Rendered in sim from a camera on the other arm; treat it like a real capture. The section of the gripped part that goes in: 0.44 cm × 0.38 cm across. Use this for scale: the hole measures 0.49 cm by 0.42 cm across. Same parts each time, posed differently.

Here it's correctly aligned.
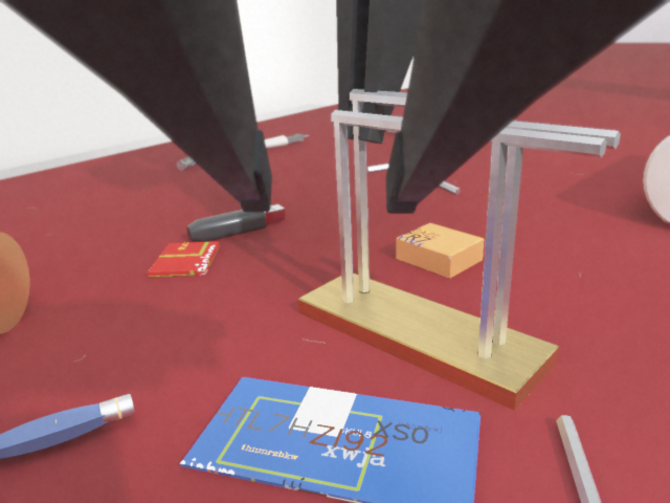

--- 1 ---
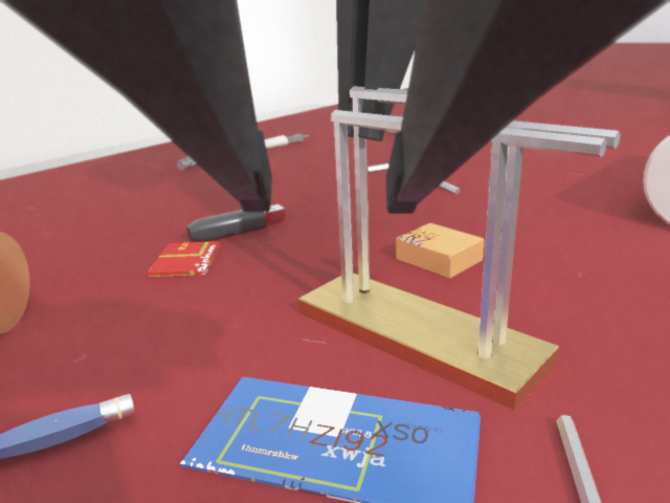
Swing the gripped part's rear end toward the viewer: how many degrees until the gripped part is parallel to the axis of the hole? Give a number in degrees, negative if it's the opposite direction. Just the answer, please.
0

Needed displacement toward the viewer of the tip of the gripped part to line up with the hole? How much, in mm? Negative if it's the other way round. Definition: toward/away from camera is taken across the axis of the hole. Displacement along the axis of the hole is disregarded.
0.1

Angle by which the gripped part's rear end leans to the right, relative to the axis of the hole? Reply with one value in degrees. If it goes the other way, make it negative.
0

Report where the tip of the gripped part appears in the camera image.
(364, 288)

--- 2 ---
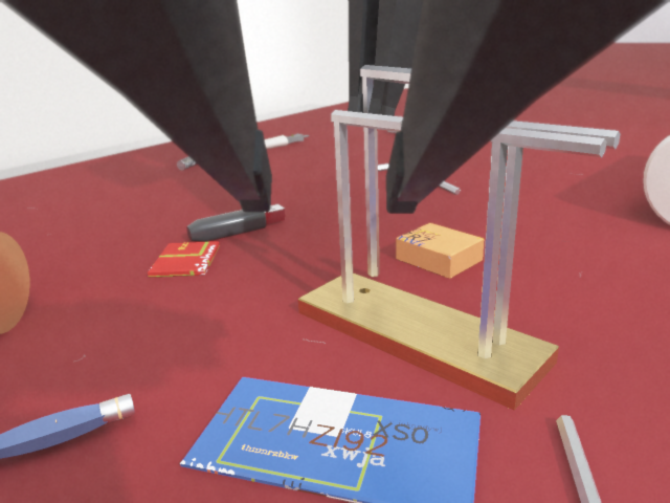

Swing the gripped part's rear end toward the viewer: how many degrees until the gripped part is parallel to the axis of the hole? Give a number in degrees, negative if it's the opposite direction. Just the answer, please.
0

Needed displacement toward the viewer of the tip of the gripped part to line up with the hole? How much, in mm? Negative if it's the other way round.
-1.5

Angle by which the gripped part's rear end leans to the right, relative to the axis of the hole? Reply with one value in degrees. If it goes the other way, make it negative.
0

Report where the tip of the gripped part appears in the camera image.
(373, 274)
